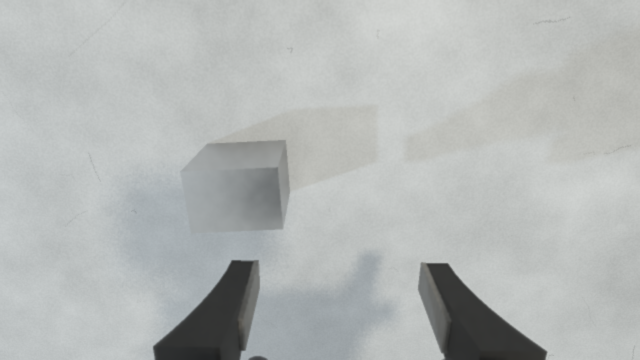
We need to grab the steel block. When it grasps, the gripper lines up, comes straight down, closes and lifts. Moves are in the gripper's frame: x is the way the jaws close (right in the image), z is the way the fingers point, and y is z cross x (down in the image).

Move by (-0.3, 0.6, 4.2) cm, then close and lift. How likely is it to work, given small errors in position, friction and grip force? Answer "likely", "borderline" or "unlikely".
unlikely

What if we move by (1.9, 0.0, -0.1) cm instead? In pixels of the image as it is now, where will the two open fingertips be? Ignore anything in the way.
(323, 276) and (483, 278)

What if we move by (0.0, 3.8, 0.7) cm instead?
(266, 356) and (403, 357)

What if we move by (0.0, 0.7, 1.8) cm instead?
(267, 262) and (405, 264)

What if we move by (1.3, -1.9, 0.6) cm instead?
(303, 207) and (464, 209)

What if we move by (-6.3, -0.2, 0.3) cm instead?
(50, 258) and (208, 260)

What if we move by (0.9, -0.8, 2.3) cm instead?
(294, 216) and (432, 218)
